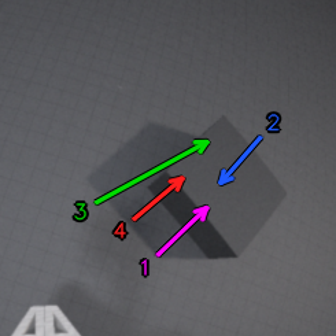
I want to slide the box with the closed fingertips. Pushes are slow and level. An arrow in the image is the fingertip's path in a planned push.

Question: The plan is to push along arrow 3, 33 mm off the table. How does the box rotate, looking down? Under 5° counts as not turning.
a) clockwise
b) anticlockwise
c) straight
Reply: a
